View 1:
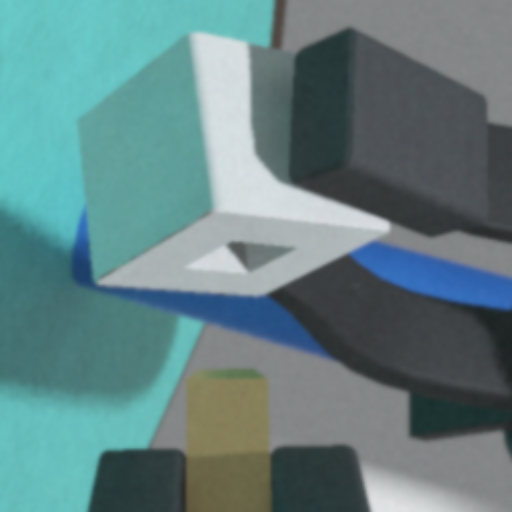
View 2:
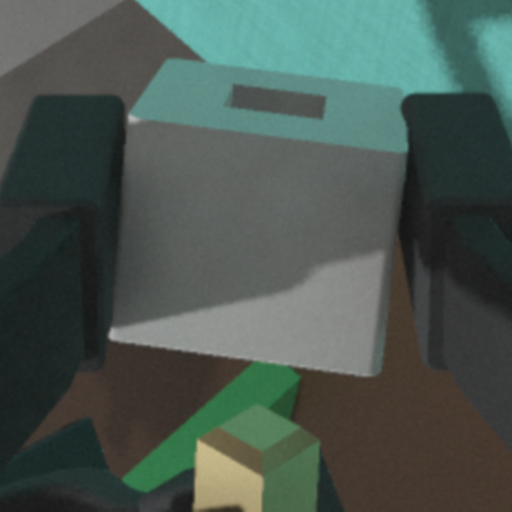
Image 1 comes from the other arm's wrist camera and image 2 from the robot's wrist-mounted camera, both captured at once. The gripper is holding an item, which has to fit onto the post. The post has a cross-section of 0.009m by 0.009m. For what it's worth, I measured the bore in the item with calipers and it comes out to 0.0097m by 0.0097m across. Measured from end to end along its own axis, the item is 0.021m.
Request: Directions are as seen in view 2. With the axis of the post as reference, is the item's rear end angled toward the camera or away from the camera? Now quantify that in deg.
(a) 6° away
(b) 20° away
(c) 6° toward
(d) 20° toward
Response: a
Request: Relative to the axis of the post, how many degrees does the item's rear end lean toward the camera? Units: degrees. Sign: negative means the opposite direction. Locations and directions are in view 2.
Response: -6
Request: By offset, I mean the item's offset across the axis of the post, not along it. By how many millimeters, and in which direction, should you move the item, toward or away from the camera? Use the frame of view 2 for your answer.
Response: 1.4 mm away from the camera
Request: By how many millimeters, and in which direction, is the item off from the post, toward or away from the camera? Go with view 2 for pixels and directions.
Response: 1.4 mm toward the camera
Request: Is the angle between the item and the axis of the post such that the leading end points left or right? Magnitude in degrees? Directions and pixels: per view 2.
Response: left, 4°
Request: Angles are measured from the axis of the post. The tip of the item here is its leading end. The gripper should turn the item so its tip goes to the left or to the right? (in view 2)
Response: So the tip goes to the right.
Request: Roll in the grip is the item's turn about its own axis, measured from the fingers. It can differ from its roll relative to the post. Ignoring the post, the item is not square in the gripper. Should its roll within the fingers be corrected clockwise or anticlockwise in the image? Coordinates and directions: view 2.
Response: Anticlockwise
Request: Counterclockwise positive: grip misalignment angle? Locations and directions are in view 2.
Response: -5°
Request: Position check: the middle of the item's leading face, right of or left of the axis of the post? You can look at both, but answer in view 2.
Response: left
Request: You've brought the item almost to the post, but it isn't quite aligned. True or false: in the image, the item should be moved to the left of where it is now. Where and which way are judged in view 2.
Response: False
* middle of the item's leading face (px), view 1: (240, 257)
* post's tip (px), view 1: (226, 375)
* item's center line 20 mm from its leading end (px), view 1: (218, 102)
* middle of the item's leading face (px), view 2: (253, 306)
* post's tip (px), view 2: (259, 426)
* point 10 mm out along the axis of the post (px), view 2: (264, 336)
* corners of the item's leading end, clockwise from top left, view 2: (147, 245), (380, 277), (380, 379), (102, 340)
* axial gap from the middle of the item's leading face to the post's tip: 14.0 mm
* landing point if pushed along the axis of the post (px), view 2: (246, 434)
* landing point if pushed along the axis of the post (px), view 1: (243, 375)
